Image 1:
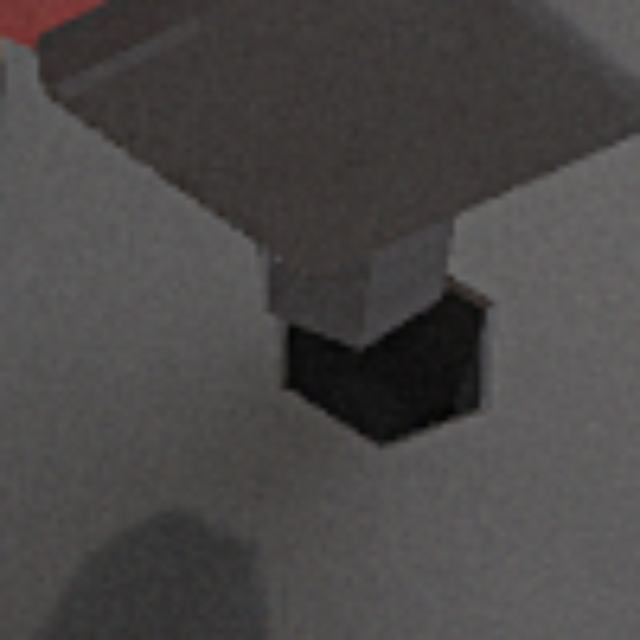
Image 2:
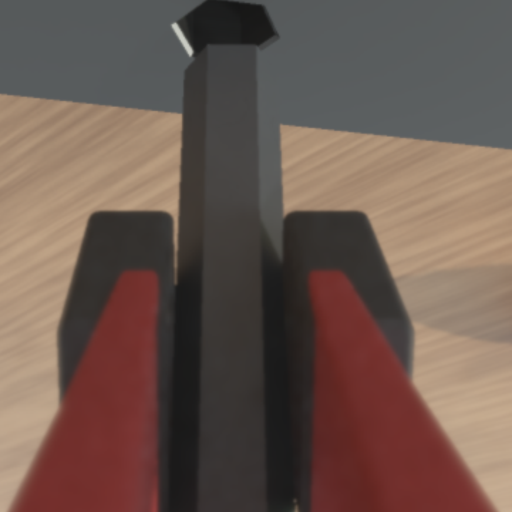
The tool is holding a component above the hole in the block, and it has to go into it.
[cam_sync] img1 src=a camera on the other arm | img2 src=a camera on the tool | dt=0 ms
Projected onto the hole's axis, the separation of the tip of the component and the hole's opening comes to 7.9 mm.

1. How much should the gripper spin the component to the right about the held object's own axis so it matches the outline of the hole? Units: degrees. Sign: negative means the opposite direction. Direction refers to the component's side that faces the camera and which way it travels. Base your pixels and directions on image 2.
+11
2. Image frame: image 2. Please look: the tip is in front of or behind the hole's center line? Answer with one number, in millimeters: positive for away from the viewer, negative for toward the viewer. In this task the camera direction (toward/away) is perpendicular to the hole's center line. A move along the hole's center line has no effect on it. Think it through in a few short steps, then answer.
Image 2: tip at (231, 68), hole at (226, 31)
Image 1: tip at (346, 266), hole at (385, 344)
Let g be the gap along the axis, d the offset away from image 2's camera, and s the offset to the right in image 2
s ≈ 0.5 mm
In image 2 it looks 4.3 mm out along the axis: 0.79 g + 0.62 d = 4.3
In image 1 it looks -3.1 mm across the axis (right is positive): 0.92 d - 0.38 s = -3.1
Solving: g = 7.9 mm, d = -3.2 mm
Final answer: -3.2
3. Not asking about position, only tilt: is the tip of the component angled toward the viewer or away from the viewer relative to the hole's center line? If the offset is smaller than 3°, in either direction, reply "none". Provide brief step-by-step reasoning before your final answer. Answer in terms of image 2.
Tip at (231, 68)
30 mm back along its center line: (230, 308)
If it were straight, that would be at (235, 316)
The difference has a component of 8.1 px toward the viewer
At about 4.08 px/mm, that's 8.1 / 4.08 = 2.0 mm
Its rear end leans asin(2.0 / 30) = 4° that way, so its tip points away from the viewer
Final answer: away
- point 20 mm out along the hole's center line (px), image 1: (440, 146)
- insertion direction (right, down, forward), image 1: [0.02, 0.47, 0.88]
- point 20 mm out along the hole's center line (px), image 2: (228, 173)
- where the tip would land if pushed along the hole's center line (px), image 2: (230, 15)
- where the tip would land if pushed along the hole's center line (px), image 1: (328, 340)
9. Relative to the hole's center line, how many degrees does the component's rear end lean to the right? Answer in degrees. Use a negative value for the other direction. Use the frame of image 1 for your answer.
-3
